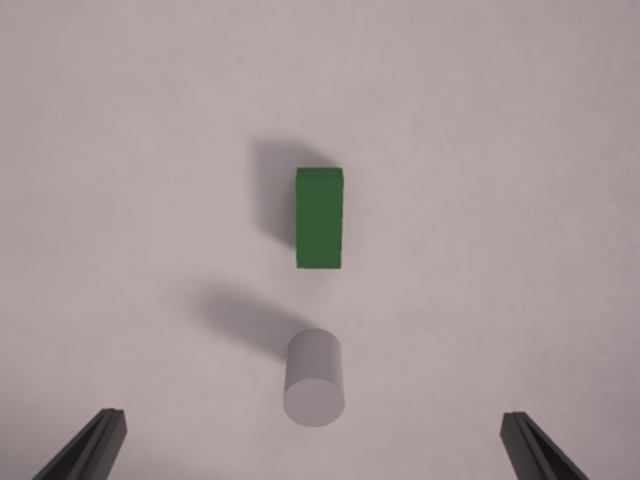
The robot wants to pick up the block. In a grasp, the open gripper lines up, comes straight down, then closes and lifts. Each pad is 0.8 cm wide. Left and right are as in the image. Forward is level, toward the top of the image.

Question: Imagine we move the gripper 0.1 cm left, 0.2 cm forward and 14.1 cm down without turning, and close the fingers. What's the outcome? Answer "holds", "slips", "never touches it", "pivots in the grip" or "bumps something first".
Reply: holds

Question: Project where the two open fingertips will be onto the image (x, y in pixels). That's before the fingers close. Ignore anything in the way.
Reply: [214, 214] and [414, 216]

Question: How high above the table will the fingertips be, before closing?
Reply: 0.8 cm

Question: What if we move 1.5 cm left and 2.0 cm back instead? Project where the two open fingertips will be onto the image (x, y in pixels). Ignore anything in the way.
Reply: [83, 475] and [437, 478]

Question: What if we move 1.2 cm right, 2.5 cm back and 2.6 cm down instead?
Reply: [200, 422] and [502, 425]
